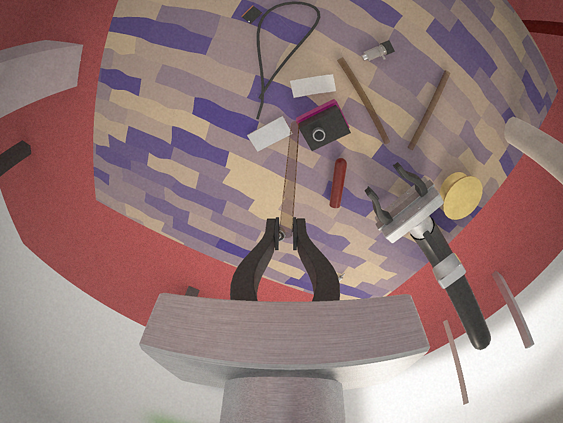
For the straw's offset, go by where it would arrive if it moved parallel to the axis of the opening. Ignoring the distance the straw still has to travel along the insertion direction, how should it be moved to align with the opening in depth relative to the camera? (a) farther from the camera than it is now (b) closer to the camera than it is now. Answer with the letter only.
a
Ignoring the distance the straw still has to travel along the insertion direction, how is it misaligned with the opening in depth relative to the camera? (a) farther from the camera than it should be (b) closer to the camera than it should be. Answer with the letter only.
b
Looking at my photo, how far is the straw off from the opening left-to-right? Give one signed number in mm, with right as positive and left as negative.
-28 mm
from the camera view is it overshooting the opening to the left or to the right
to the left
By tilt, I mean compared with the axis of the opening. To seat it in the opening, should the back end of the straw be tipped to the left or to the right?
right
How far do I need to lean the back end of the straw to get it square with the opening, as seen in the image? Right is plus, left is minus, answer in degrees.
3°
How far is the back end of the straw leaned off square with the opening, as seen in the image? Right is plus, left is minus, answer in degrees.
-3°
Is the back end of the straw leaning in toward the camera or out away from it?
away
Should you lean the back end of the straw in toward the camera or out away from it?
toward
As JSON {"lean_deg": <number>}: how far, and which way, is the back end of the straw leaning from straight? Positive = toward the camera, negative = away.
{"lean_deg": -18}
